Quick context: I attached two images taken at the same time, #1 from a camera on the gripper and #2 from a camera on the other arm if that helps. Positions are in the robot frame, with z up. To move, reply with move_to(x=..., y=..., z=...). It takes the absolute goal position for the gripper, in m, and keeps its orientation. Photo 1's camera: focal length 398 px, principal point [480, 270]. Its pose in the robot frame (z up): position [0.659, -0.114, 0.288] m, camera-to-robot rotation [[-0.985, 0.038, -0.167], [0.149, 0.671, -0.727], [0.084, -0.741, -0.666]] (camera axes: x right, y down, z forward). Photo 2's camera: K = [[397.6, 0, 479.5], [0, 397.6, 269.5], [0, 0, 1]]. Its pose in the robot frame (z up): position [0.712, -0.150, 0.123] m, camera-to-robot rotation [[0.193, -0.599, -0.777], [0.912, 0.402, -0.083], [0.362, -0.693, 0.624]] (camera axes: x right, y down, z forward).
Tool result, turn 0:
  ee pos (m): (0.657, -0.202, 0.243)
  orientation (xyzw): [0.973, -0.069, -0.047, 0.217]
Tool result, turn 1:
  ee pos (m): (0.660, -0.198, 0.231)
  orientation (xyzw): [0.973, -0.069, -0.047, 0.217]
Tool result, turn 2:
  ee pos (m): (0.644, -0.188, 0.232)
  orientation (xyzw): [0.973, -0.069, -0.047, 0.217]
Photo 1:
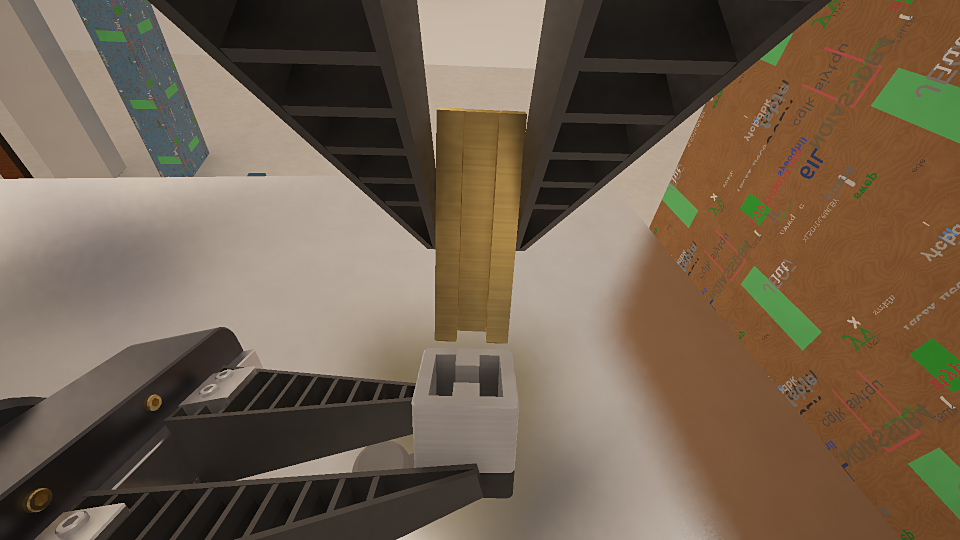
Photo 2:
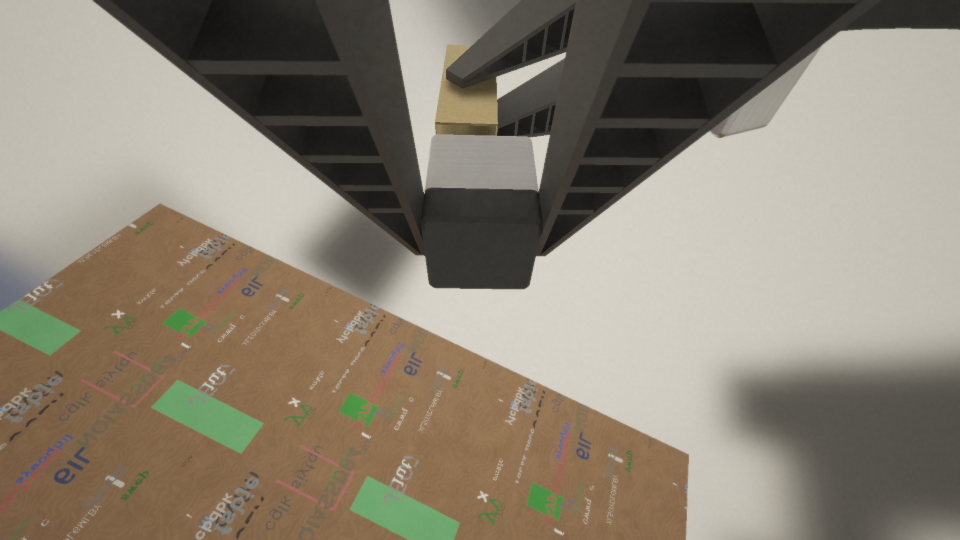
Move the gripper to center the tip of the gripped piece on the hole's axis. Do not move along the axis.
move_to(x=0.646, y=-0.185, z=0.233)
